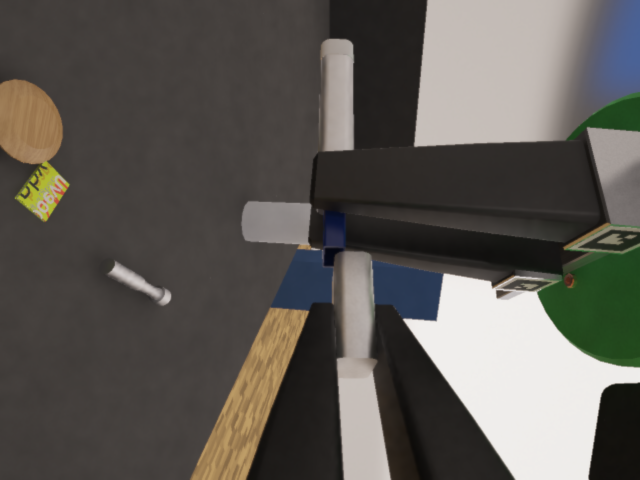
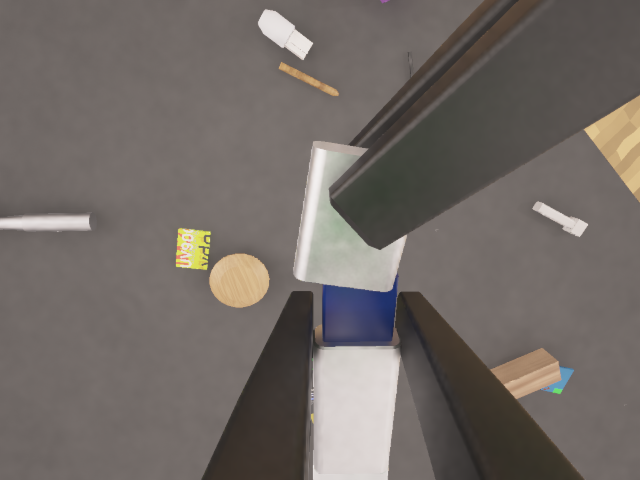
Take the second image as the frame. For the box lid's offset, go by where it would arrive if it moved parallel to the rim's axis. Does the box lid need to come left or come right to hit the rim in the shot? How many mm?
Right, 4 mm
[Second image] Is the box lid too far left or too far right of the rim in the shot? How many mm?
Left, 4 mm
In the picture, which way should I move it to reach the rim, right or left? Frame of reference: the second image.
right
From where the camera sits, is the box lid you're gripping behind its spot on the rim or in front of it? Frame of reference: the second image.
In front
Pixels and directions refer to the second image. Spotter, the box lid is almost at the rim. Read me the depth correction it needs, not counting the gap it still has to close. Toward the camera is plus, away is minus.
-6 mm
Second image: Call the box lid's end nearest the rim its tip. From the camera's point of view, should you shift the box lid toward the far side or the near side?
The far side
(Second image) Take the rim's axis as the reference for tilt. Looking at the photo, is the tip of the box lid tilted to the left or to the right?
To the left.
